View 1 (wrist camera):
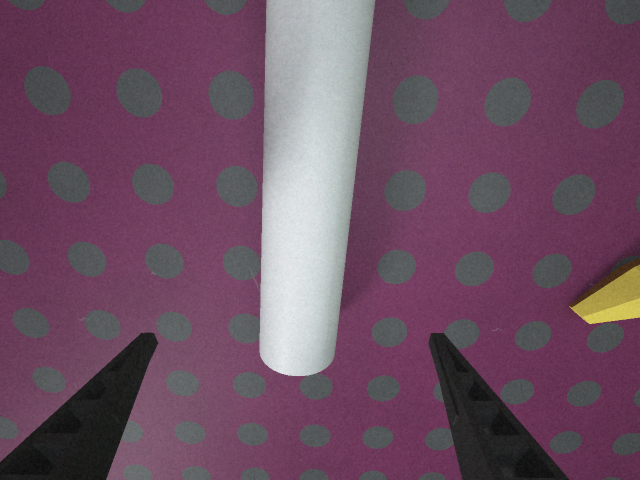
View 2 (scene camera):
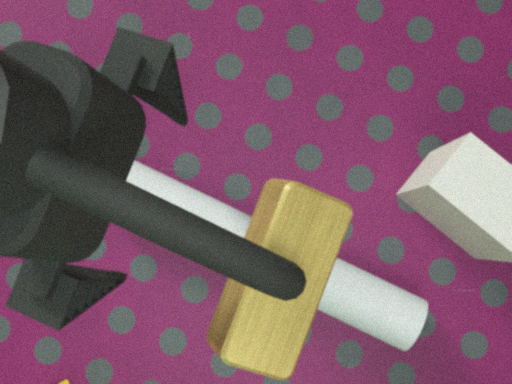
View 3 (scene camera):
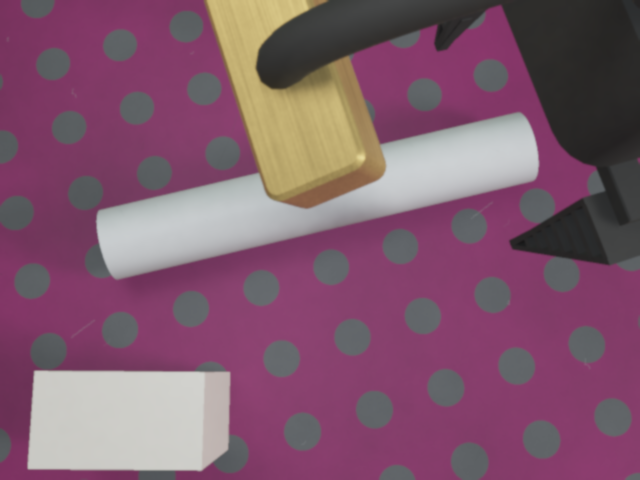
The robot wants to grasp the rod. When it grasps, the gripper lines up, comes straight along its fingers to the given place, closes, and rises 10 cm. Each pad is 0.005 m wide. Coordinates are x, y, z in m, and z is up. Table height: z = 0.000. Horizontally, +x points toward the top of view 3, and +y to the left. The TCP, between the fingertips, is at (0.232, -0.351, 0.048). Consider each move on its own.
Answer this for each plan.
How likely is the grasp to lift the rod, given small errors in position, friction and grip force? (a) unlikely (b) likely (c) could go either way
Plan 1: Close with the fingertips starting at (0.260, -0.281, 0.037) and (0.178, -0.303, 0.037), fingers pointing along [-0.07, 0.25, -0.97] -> a
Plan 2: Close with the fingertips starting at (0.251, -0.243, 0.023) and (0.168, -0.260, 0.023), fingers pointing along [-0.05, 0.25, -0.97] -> c
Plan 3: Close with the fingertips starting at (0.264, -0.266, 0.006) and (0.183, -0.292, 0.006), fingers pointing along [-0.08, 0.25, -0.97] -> b
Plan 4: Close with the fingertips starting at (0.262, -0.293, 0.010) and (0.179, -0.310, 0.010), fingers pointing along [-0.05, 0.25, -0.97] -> b
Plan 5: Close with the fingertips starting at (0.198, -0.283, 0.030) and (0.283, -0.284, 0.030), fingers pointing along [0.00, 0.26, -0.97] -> a
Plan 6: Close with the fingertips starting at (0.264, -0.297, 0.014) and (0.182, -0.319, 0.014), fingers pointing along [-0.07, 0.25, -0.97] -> b
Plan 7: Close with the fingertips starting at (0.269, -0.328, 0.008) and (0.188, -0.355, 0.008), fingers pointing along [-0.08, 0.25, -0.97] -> b
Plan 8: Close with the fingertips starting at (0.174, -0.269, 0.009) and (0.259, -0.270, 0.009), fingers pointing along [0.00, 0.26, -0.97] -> b
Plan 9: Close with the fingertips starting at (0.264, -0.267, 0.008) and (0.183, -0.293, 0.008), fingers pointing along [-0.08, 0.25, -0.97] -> b
